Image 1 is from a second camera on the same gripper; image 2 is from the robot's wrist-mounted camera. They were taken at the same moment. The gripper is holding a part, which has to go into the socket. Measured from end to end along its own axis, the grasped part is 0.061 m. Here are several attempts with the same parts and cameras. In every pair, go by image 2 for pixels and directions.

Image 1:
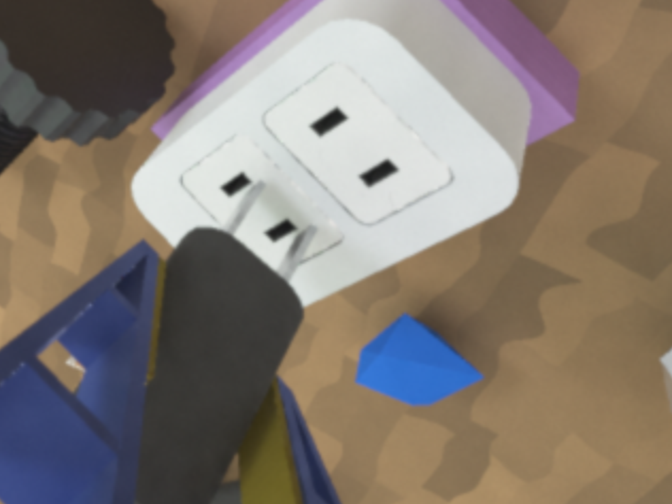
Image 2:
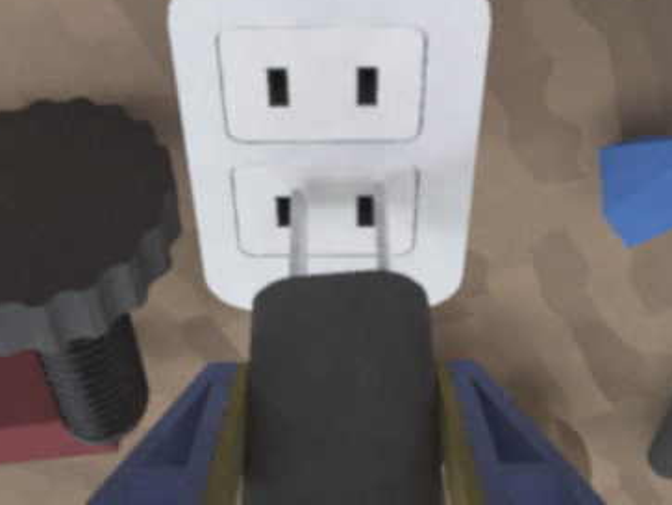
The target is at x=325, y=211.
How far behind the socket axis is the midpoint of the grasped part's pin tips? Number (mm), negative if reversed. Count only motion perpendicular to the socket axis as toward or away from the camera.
-5.6

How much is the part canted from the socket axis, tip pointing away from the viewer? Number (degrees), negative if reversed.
-7

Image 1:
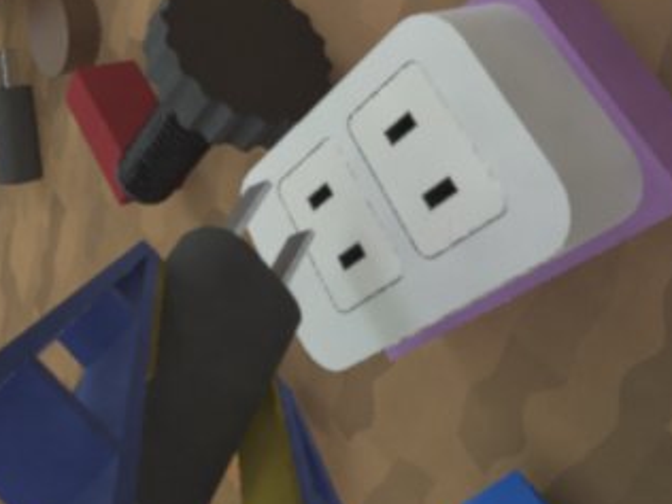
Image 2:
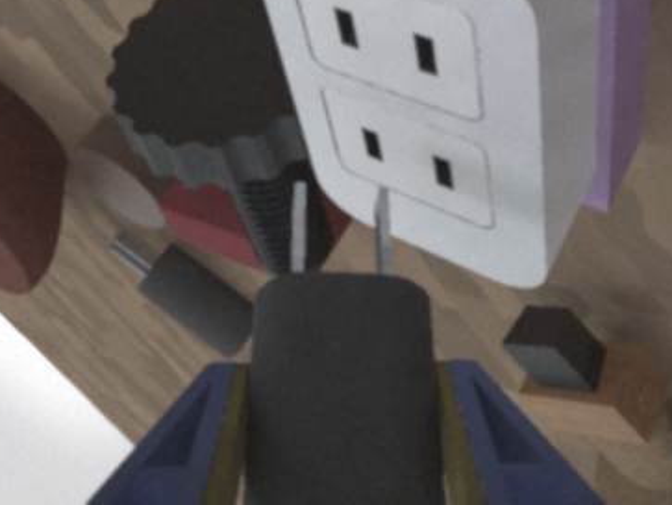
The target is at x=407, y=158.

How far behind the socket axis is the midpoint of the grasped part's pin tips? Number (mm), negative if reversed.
2.5

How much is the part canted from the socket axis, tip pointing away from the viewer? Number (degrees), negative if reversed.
13

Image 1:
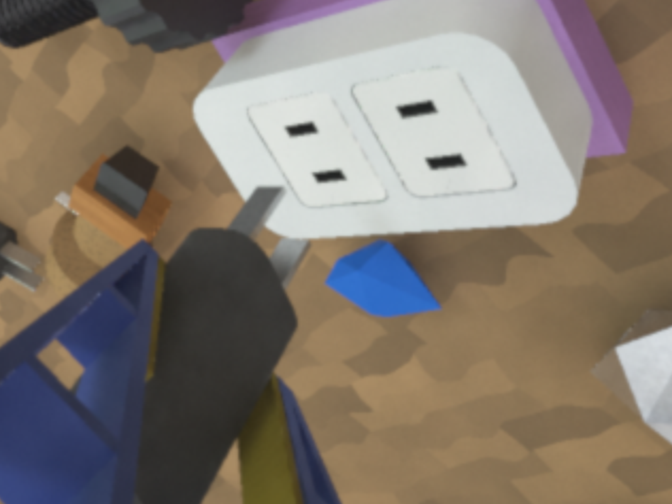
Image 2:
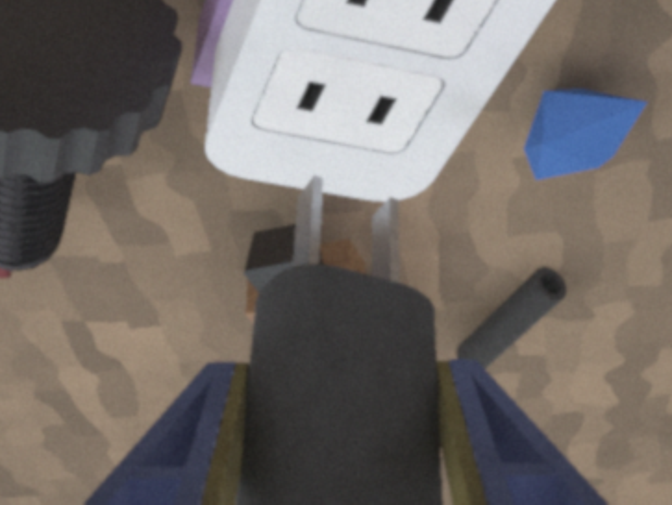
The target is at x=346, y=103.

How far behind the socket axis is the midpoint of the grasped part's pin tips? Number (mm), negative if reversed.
-3.1

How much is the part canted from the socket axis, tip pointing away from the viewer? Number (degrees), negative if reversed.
1

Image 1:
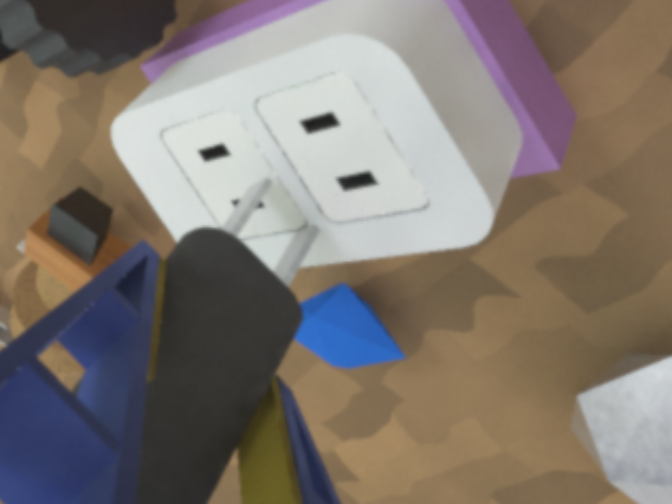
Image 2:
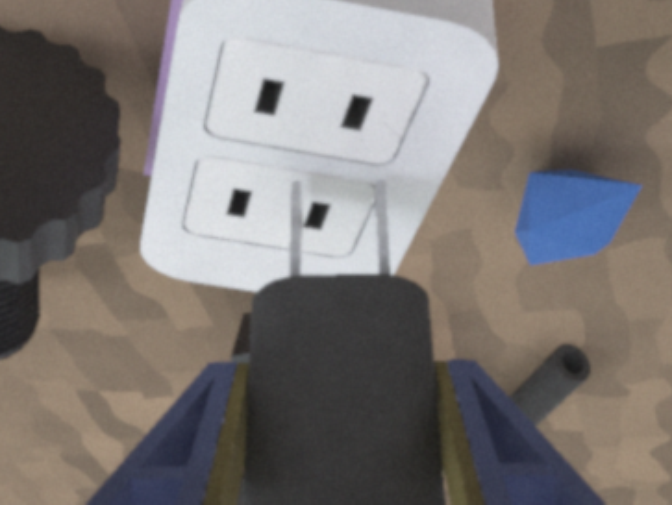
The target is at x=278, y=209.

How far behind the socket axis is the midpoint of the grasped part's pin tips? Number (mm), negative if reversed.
-8.8

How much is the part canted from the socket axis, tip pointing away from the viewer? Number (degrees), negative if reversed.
-4

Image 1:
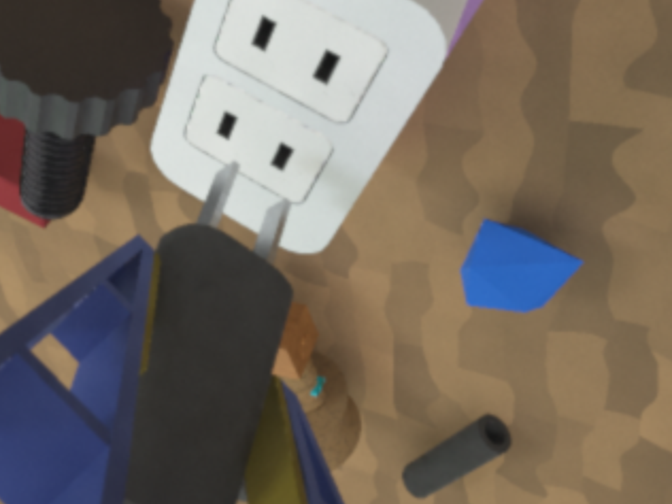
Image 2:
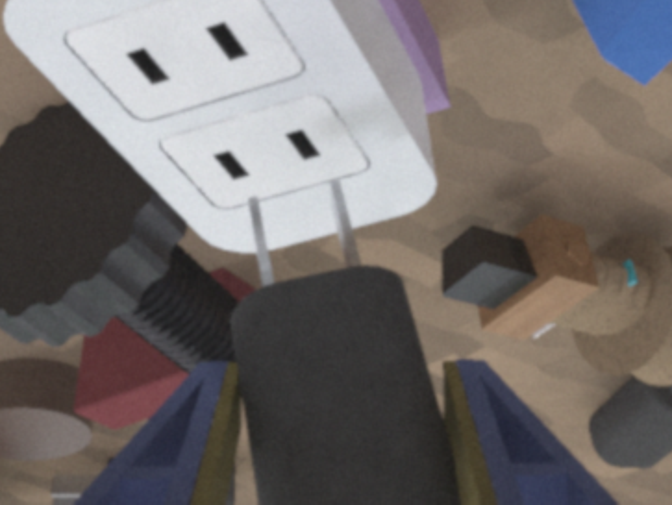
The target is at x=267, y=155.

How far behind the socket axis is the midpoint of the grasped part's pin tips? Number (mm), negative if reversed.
-1.5

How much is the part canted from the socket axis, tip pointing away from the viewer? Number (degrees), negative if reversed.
1
